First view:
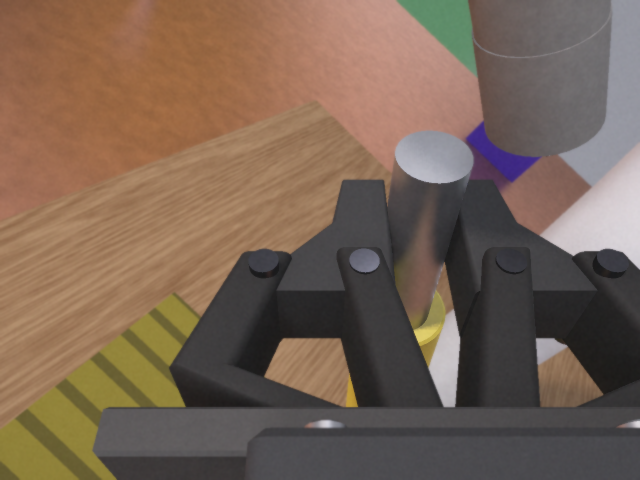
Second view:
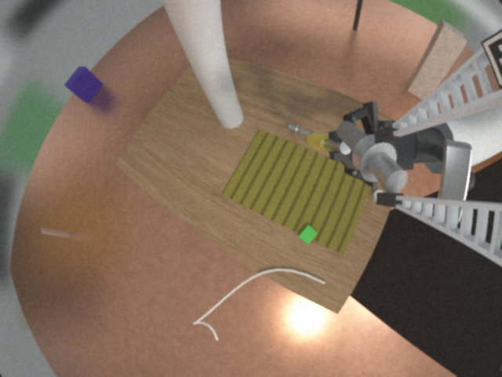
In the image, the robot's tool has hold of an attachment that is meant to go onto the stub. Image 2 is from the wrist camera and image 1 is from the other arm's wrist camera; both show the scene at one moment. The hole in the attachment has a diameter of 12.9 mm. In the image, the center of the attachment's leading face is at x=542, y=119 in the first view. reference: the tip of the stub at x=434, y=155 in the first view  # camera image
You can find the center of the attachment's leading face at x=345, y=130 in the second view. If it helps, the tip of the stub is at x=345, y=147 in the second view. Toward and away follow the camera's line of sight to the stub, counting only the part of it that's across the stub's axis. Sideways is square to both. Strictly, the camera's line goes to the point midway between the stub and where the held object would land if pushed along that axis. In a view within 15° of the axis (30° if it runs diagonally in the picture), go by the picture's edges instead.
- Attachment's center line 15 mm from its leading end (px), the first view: x=539, y=28
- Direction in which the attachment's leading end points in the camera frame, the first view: [0.32, 0.62, 0.71]
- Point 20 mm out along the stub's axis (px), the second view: x=356, y=150
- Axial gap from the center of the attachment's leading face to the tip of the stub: 5.1 mm
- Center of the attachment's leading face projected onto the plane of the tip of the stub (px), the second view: x=343, y=130
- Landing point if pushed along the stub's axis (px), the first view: x=532, y=145
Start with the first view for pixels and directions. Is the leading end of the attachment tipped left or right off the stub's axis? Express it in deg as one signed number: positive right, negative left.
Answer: 18
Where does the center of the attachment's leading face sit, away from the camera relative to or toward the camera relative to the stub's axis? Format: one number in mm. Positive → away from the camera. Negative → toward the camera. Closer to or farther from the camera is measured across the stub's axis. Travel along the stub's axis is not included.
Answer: 7.9
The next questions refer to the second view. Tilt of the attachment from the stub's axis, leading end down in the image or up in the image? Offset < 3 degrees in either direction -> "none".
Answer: Up
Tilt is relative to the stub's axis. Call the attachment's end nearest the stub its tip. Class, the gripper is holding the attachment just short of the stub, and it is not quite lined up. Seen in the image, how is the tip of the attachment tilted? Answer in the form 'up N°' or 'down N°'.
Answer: up 19°
